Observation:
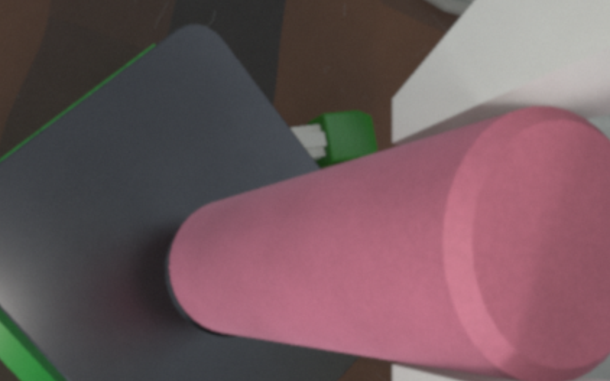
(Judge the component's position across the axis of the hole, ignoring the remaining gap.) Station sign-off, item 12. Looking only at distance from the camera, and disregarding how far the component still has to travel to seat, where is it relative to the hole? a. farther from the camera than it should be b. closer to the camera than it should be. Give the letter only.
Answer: b
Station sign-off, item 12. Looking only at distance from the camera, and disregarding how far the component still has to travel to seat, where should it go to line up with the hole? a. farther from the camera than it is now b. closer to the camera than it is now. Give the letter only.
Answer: a
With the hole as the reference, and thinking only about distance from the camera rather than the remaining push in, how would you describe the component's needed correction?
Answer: Further from the camera
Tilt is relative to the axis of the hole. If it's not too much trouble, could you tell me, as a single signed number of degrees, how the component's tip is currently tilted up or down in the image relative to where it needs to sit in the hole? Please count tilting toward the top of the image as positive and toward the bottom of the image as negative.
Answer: +3°
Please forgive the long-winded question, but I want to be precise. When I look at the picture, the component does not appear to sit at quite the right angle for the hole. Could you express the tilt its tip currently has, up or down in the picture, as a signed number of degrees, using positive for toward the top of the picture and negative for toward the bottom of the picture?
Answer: +3°
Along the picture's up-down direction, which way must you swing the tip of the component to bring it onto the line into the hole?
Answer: Downward
